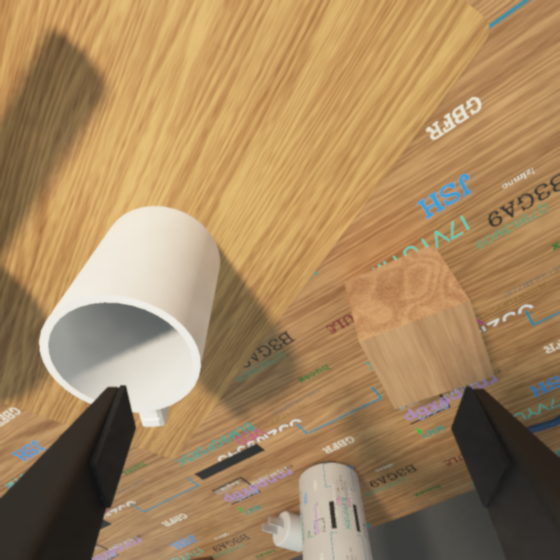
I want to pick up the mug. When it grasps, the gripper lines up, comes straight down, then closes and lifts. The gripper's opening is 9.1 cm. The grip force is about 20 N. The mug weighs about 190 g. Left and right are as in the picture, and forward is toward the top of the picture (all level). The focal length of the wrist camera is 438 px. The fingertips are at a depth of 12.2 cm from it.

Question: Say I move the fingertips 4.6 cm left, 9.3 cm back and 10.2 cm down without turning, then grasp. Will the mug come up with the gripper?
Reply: Yes.

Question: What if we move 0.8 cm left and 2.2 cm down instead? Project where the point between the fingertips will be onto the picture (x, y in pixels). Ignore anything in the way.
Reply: [268, 353]

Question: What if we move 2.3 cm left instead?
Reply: [215, 407]

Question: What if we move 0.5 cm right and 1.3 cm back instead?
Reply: [310, 437]

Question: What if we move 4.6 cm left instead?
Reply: [132, 408]

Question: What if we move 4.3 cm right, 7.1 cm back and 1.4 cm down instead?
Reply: [400, 501]

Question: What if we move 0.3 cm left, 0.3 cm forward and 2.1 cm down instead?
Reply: [283, 349]

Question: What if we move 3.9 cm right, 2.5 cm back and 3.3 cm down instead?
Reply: [393, 383]
